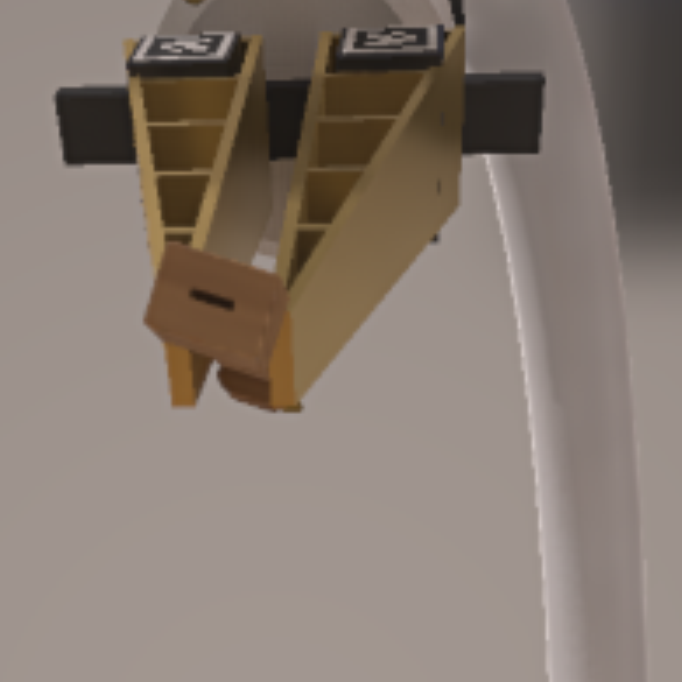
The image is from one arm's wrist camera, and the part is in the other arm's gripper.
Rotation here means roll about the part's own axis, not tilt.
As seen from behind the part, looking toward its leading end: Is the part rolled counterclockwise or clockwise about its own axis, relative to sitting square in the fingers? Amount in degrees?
Counterclockwise, 17.5°
